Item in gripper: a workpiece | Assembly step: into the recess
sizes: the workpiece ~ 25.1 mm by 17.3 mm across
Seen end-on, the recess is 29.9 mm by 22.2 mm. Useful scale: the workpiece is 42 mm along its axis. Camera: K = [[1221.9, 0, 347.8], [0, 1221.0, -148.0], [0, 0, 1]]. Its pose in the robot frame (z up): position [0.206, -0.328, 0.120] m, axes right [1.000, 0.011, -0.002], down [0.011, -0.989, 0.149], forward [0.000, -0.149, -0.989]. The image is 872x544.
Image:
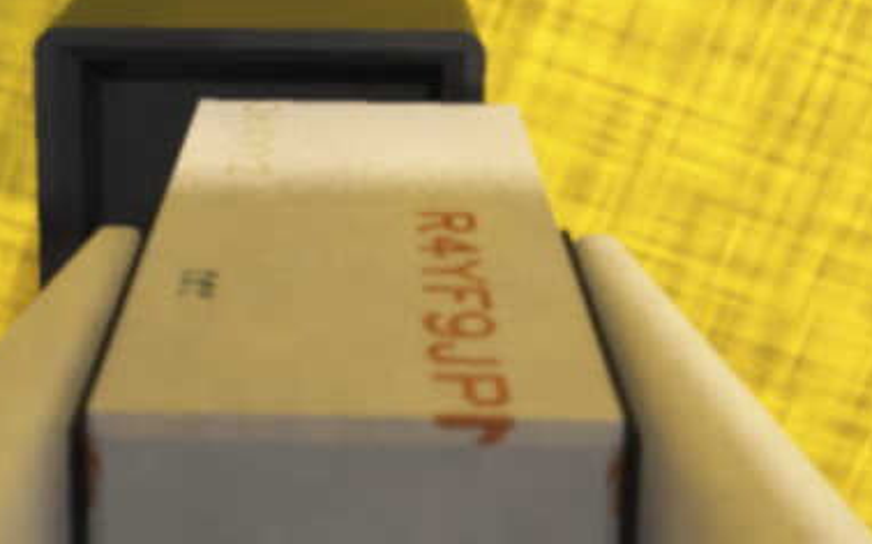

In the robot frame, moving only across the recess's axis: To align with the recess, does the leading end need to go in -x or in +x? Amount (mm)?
8.0 mm -x

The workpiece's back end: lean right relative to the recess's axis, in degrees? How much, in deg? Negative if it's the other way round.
-1
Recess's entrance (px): (259, 198)
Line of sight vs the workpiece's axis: 25°

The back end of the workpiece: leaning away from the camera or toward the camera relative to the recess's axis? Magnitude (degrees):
1° away
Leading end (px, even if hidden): (357, 201)
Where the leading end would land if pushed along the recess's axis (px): (357, 193)

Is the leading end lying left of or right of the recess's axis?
Right

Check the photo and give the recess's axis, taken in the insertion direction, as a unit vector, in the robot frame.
[0.00, 0.00, -1.00]
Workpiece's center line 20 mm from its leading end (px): (355, 338)
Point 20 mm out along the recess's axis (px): (237, 327)
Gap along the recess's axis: 1.5 mm

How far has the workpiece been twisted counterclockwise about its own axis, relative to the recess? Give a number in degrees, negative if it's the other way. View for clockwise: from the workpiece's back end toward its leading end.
0
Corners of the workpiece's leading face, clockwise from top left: (211, 106), (505, 111), (499, 293), (213, 288)

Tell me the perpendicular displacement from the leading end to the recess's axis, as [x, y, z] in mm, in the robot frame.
[-8.0, -0.5, 0.0]

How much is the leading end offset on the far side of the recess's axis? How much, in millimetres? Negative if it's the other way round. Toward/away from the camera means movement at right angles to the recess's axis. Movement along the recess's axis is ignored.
-1.1

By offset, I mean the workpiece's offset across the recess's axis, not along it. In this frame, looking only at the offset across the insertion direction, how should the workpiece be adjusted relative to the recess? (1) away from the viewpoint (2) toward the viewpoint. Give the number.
1

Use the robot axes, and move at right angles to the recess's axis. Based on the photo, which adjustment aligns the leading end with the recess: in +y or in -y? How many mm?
0.5 mm -y
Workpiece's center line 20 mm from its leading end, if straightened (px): (359, 334)
